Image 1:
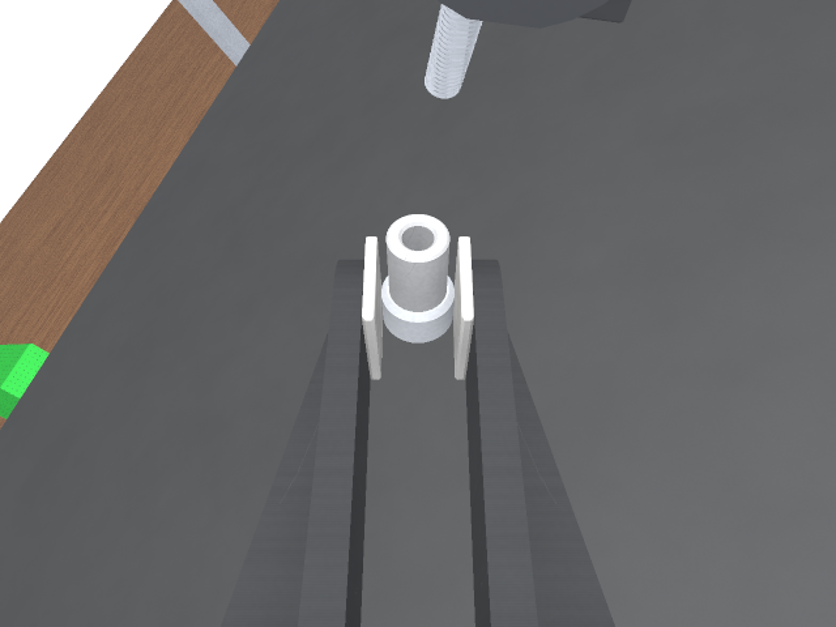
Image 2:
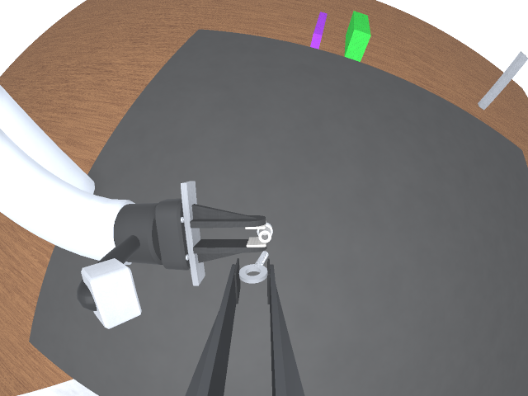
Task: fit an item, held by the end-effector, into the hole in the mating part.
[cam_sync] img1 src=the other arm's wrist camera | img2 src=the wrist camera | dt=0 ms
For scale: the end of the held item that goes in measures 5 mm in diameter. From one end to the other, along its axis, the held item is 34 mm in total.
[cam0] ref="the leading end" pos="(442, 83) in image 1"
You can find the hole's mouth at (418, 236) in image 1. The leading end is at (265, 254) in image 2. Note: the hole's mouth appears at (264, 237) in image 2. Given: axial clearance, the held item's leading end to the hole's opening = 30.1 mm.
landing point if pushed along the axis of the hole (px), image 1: (437, 236)

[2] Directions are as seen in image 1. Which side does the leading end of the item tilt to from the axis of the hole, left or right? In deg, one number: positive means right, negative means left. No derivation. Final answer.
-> -8

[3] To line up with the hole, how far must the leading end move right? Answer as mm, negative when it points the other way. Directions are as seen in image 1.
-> -3

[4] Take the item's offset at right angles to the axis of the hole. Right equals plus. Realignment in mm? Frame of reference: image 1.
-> -3 mm

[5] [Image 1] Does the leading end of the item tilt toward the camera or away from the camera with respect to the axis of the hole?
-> away

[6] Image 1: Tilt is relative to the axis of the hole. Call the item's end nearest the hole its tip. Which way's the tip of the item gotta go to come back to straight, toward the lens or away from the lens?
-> Toward
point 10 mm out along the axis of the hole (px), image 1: (417, 193)
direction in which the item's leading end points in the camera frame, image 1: [-0.13, 0.28, 0.95]
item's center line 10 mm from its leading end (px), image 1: (457, 30)
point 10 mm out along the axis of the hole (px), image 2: (265, 240)
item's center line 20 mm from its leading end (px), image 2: (256, 268)
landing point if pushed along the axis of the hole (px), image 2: (265, 240)

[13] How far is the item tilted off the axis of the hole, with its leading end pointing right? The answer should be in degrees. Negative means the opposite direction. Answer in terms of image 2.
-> 17
